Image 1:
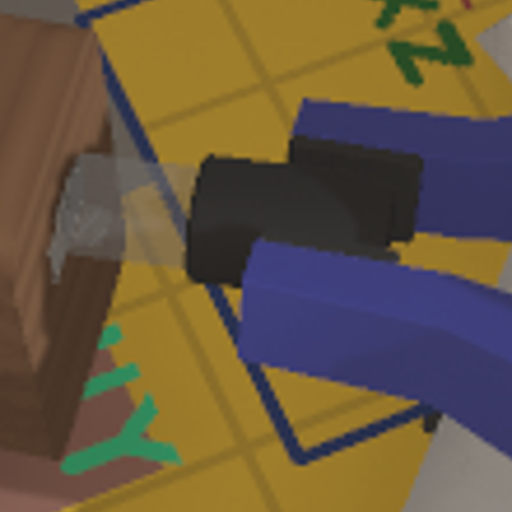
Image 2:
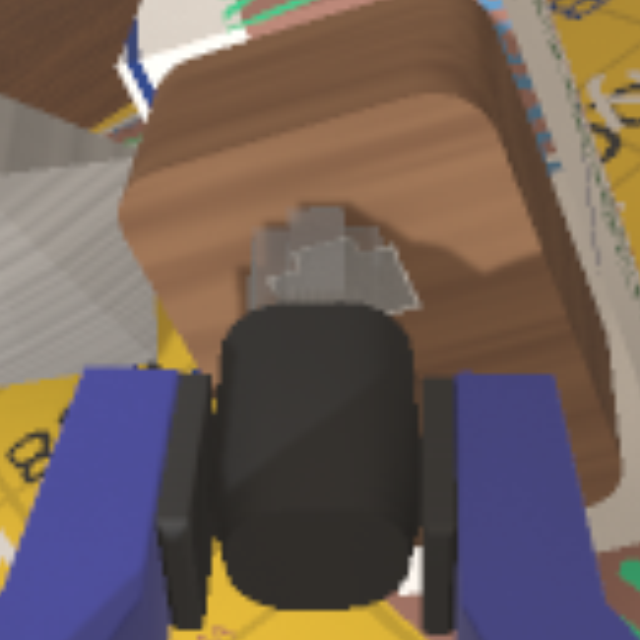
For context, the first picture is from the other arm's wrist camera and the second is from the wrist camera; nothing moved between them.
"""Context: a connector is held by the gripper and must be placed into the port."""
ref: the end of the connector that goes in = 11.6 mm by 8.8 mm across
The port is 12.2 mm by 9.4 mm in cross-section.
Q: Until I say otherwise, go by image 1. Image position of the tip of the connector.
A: (73, 202)
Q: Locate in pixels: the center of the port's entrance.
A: (66, 225)
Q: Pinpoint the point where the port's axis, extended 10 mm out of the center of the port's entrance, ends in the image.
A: (144, 240)
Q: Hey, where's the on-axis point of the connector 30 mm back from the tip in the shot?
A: (318, 232)
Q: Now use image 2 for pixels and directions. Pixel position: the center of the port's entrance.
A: (343, 292)
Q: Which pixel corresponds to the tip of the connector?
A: (317, 255)
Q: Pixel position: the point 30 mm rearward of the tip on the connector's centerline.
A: (316, 481)
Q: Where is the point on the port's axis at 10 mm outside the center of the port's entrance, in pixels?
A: (337, 360)
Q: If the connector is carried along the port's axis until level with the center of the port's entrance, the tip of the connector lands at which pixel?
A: (318, 245)
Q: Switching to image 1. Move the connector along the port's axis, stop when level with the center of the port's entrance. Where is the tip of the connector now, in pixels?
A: (60, 200)
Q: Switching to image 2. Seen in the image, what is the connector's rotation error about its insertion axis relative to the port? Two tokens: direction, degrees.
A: clockwise 20
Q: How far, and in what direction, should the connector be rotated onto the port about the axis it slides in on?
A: 20 degrees counterclockwise
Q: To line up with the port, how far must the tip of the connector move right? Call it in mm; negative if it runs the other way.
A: 3
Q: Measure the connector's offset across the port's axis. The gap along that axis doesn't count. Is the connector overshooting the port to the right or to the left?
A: left
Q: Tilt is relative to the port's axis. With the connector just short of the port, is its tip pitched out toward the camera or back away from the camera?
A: Back away from the camera
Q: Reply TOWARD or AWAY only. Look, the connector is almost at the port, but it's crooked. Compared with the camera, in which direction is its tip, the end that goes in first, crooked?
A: AWAY
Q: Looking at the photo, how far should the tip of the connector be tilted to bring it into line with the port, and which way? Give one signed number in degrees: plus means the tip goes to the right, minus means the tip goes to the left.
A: 4°
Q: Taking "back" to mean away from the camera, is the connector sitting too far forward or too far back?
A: too far forward
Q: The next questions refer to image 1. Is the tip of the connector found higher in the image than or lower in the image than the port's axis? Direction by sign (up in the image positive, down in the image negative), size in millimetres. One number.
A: 3
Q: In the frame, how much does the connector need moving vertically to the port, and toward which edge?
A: 3 mm, toward the bottom edge
